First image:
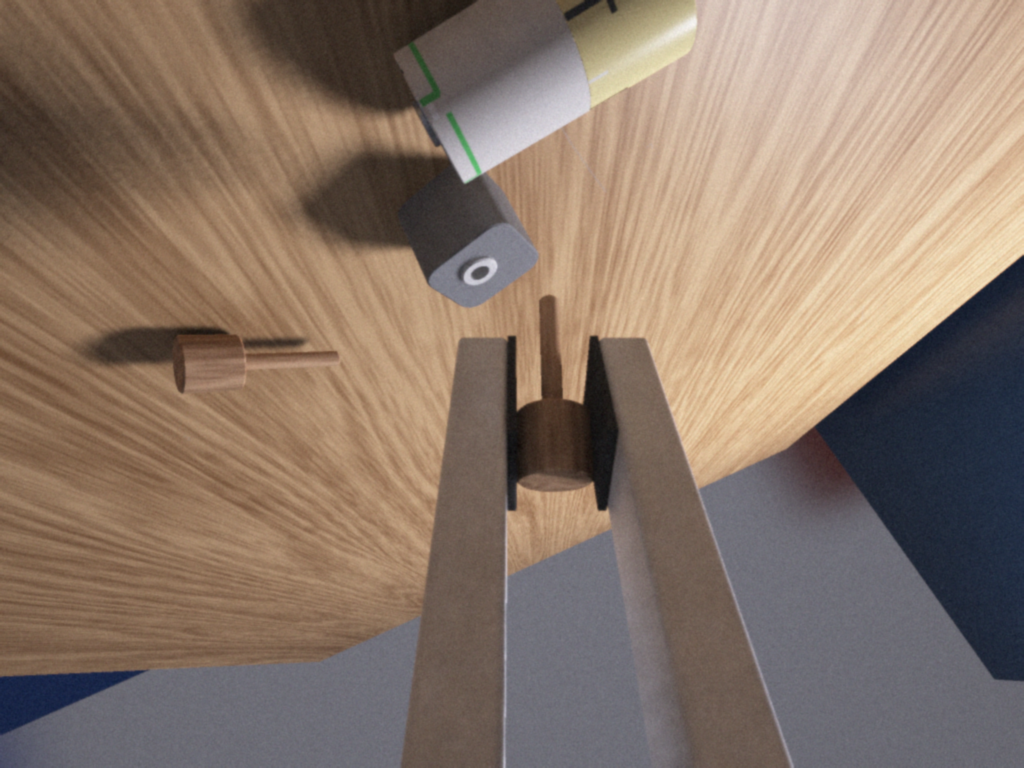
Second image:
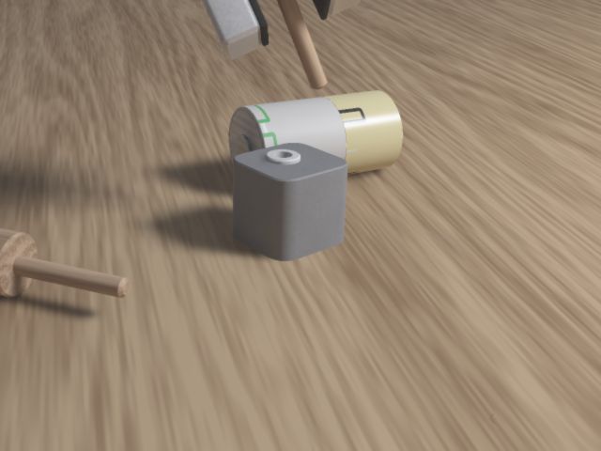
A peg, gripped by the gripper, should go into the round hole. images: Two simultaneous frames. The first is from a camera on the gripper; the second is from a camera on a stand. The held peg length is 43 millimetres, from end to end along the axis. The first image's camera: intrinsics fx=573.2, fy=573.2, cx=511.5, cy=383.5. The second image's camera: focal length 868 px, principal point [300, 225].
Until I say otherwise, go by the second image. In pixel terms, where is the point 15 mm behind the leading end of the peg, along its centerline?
[300, 35]

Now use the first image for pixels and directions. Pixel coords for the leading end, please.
[548, 298]

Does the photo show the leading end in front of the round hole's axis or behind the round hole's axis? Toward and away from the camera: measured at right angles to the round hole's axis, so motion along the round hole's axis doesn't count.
In front

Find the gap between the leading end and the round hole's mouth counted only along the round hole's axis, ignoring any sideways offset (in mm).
16.7

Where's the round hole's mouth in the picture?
[480, 273]

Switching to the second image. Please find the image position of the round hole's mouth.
[283, 154]

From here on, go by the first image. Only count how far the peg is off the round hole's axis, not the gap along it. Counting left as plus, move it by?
11.7 mm

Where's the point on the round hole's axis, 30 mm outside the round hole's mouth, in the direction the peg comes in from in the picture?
[529, 372]

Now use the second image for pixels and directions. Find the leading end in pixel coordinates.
[320, 87]

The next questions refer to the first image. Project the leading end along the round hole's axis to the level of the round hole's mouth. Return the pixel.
[519, 245]

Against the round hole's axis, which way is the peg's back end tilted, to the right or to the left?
Left

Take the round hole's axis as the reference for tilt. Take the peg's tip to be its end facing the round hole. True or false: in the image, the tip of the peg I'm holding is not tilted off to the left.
True

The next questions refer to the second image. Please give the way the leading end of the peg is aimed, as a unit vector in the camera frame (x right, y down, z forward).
[0.36, 0.82, 0.45]

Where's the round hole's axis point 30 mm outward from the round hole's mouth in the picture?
[285, 41]

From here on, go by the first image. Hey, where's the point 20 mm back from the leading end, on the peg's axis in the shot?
[551, 376]

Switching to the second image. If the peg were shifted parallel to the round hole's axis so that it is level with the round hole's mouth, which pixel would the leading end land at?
[317, 146]

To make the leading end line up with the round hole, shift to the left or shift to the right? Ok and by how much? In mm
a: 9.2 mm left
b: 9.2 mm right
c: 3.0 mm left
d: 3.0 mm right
a
